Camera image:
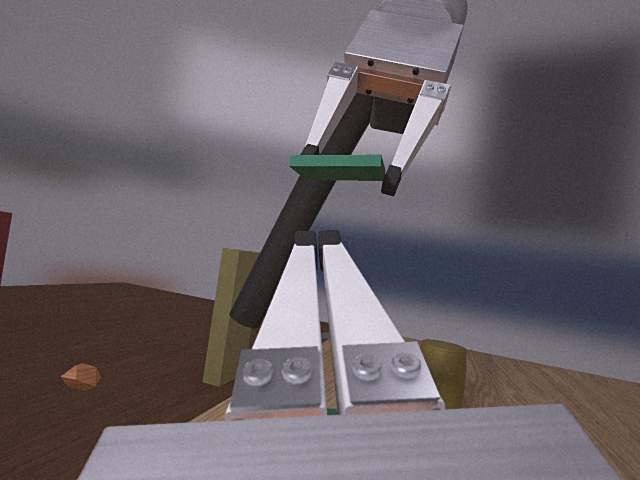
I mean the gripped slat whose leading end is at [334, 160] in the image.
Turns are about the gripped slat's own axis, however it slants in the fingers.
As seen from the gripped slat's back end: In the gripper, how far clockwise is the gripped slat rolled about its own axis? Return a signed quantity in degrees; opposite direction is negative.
15
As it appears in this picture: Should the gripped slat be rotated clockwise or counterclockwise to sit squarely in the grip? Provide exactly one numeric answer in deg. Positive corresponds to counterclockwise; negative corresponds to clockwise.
-15
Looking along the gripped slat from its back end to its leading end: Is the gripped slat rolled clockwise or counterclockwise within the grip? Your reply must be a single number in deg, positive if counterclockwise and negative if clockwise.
-15
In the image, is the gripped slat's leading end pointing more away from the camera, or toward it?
toward
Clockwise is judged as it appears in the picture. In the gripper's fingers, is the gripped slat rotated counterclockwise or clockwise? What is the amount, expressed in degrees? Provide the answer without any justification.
counterclockwise, 15°
